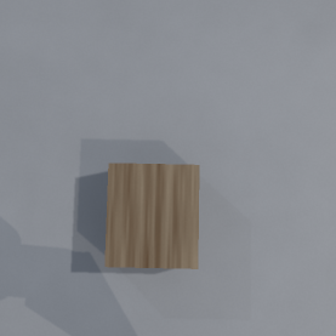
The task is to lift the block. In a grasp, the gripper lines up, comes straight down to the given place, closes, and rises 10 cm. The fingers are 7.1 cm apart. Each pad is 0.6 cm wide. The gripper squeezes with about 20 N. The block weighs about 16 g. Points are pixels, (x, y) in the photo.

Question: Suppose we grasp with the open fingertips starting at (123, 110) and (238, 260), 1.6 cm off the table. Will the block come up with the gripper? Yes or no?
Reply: No
